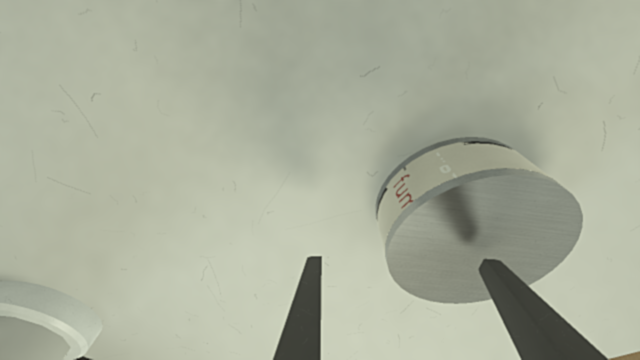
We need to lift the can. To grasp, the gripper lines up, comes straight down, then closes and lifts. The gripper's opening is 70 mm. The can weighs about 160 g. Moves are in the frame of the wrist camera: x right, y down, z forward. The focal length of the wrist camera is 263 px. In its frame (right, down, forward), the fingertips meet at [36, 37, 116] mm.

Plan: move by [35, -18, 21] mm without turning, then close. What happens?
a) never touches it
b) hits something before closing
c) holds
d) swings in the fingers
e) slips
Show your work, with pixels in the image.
Open fingertips: [388, 214] and [523, 216]
Their height above the table: 15 mm
Way in: a finger hits the can at [555, 239].
Answer: b
